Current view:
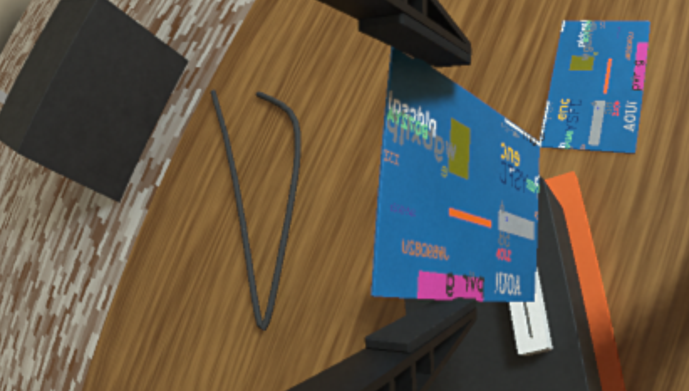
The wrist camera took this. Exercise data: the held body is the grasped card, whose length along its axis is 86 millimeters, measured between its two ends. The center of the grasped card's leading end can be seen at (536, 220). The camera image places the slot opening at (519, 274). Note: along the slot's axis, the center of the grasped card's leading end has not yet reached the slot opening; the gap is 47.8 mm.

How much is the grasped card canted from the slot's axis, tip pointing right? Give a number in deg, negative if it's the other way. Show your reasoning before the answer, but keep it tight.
Tip at (536, 220)
50 mm back along its center line: (465, 193)
If it were straight, that would be at (484, 159)
The difference has a component of 21.2 px left
At about 3.69 px/mm, that's 21.2 / 3.69 = 5.7 mm
Its back end leans asin(5.7 / 50) = 7° that way, so its tip points right
Final answer: 7
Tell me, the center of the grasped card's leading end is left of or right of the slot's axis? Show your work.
Tip at (536, 220), slot at (519, 274)
Gap along the axis ≈ 47.8 mm
Pushed straight in, it lands at (567, 257)
Its miss has a component of 49.2 px right
Scale that way ≈ 2.36 px/mm
Offset = 49.2 / 2.36 = 20.8 mm
Final answer: right
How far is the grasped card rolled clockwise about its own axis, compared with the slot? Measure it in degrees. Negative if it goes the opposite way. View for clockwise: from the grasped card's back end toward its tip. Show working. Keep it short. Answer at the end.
Across its tip, its midline runs from (533, 298) to (538, 146)
Matched to the slot, that would run from (555, 295) to (518, 150)
So it's rolled about 17° clockwise
Final answer: 17
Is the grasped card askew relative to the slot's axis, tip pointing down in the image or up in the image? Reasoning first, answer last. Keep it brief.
Tip at (536, 220)
50 mm back along its center line: (465, 193)
If it were straight, that would be at (484, 159)
The difference has a component of 29.4 px down in the image
At about 3.57 px/mm, that's 29.4 / 3.57 = 8.2 mm
Its back end leans asin(8.2 / 50) = 9° that way, so its tip points up in the image
Final answer: up
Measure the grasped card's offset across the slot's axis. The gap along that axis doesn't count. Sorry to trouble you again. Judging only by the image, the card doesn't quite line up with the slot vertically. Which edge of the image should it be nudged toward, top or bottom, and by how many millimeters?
Bottom, 4.9 mm
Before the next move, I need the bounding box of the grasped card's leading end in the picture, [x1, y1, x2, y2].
[532, 146, 539, 298]
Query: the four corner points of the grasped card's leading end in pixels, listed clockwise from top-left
(537, 146), (539, 146), (535, 298), (532, 298)
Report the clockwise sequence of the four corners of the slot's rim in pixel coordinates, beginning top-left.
(506, 217), (509, 216), (532, 335), (528, 336)
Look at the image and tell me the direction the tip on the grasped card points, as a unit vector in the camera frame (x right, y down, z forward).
[0.47, 0.18, 0.86]
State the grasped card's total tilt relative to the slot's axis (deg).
12 degrees
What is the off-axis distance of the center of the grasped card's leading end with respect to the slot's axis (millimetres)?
21.4 mm
